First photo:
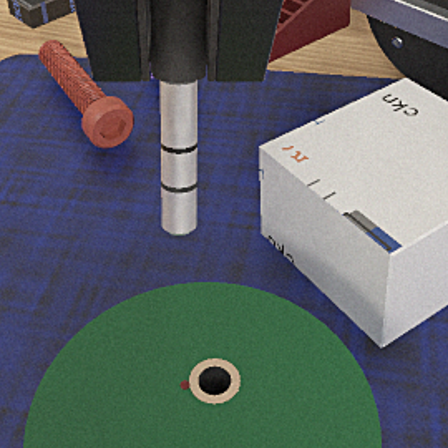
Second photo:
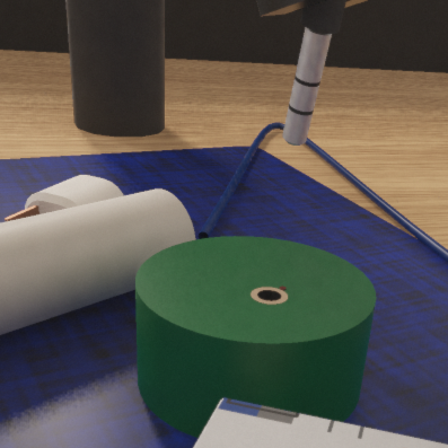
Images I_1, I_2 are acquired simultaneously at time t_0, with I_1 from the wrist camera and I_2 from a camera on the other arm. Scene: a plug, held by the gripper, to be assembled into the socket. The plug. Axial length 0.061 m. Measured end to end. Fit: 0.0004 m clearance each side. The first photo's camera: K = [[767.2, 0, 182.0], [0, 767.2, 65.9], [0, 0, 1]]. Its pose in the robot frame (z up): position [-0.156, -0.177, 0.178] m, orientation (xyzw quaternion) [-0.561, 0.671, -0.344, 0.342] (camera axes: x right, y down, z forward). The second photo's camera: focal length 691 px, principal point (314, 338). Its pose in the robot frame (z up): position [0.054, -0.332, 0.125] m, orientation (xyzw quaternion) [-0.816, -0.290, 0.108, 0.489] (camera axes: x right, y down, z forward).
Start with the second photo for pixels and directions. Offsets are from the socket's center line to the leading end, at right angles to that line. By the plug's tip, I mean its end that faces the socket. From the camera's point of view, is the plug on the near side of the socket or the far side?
The far side.

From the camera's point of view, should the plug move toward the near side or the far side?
Toward the near side.
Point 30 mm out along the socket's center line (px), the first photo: (206, 282)
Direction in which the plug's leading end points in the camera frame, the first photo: [0.00, 0.95, 0.32]
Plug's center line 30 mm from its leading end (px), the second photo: (319, 25)

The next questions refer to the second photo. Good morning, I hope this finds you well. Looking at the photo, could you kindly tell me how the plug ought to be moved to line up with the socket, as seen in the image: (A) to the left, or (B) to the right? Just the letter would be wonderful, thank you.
A

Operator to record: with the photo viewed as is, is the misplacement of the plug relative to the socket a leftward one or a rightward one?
Rightward
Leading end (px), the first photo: (179, 229)
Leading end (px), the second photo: (293, 141)
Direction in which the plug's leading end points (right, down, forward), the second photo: [-0.22, 0.72, 0.66]

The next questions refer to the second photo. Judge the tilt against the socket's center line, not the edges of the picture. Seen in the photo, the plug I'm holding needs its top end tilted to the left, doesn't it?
Yes

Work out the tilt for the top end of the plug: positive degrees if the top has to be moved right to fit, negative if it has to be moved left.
-7°
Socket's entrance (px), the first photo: (214, 380)
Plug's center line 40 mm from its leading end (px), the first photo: (178, 16)

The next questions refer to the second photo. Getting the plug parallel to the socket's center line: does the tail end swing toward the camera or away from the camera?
Away
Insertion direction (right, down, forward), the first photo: [0.07, 0.84, 0.53]
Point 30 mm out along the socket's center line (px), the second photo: (277, 196)
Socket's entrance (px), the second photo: (269, 295)
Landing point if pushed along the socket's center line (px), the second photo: (279, 291)
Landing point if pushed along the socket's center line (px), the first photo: (194, 381)
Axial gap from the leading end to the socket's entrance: 44.2 mm
